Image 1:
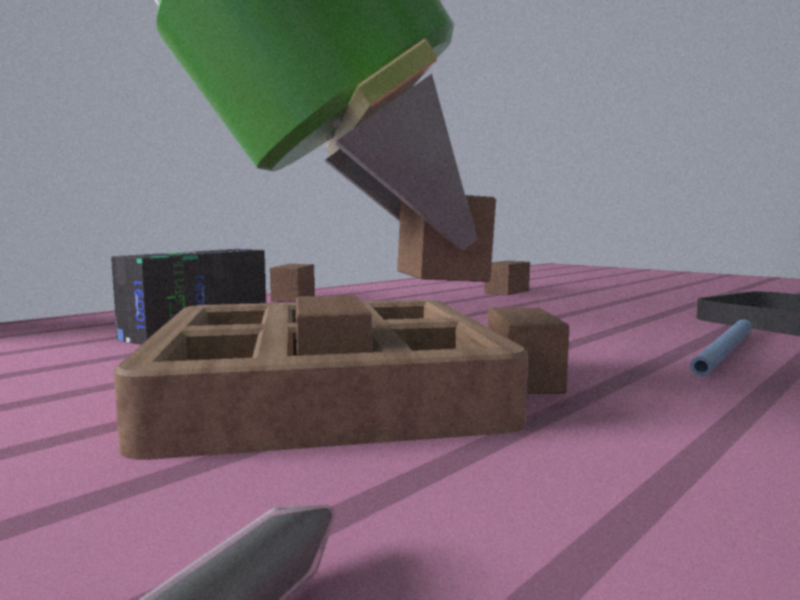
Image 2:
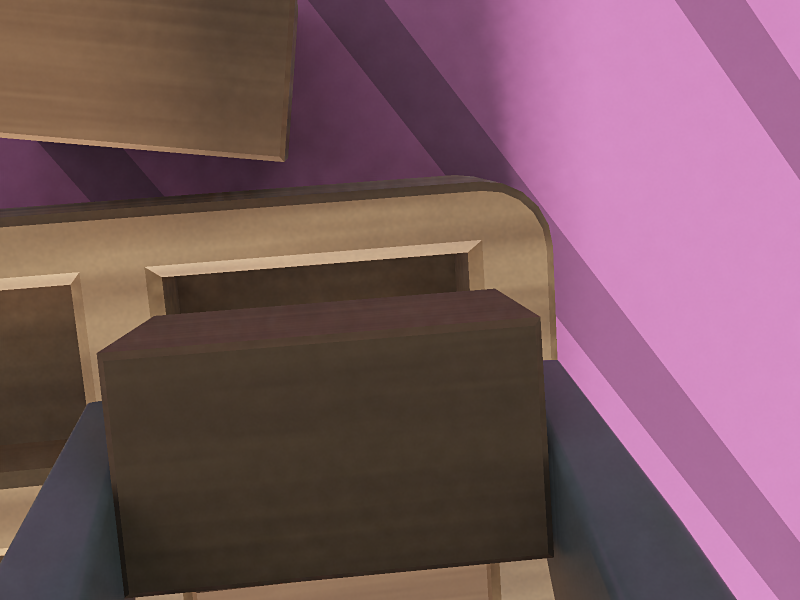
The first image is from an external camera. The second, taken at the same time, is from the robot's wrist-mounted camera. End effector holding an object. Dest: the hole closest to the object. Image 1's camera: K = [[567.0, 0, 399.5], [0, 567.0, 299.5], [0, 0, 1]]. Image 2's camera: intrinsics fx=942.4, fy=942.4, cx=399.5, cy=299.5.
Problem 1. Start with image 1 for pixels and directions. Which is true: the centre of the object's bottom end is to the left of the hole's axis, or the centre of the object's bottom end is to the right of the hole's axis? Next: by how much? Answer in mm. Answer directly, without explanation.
0.1 mm right

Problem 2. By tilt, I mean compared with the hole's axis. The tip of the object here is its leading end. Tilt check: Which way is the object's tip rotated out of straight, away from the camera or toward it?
The tip is rotated 3° toward the camera.

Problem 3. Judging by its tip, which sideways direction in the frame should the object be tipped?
Right

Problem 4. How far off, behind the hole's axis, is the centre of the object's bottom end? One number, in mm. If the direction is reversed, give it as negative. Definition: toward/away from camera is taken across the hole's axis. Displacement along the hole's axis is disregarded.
-0.8

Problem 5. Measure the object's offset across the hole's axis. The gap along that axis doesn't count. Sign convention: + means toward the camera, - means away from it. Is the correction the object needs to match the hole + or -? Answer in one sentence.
The correction is -.

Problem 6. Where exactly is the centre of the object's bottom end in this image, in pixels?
[439, 276]

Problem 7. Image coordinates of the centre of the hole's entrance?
[438, 334]

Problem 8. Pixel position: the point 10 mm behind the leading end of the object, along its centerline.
[441, 250]

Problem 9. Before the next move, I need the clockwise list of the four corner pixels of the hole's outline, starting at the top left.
[392, 324], [456, 322], [494, 346], [416, 349]

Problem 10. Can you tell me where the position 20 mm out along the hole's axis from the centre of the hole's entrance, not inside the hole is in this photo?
[439, 282]

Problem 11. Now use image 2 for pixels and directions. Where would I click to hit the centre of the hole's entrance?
[324, 356]

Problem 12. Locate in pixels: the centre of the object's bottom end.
[334, 396]

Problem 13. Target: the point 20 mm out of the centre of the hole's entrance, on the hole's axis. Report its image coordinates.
[327, 391]

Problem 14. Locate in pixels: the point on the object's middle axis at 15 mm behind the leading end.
[333, 424]

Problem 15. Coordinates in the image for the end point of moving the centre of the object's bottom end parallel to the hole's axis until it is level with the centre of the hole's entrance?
[330, 357]

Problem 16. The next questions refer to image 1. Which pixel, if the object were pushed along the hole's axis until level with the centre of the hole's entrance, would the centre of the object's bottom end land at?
[438, 334]
